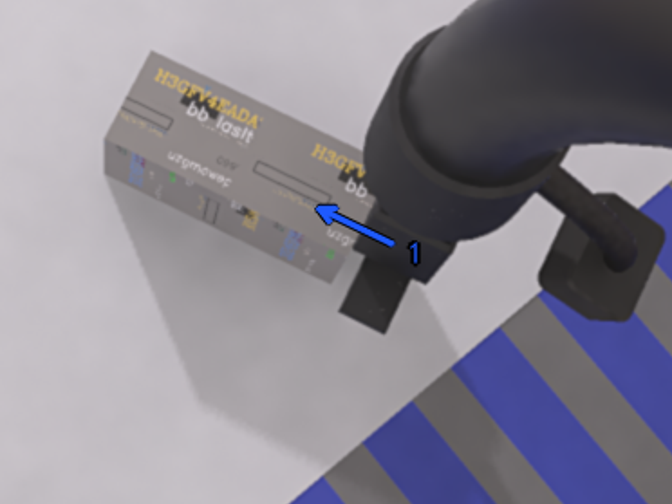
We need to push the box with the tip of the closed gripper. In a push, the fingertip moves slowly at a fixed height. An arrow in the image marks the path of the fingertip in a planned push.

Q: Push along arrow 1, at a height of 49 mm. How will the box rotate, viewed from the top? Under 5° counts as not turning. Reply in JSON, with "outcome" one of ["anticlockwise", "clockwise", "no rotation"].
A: {"outcome": "no rotation"}
